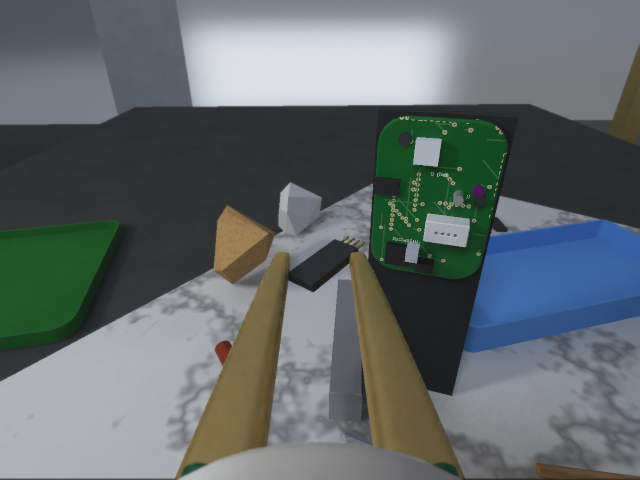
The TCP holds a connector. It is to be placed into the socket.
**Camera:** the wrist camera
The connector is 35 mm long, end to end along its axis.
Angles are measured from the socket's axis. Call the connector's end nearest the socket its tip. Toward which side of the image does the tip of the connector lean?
Right
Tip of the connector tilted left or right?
Right
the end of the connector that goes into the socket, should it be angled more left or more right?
left
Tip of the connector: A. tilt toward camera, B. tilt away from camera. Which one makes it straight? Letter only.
B
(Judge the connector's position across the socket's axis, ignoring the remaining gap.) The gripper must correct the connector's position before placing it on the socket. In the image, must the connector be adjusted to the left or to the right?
To the right
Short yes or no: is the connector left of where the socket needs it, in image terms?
Yes
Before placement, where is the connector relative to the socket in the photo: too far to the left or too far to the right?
It's too far to the left.
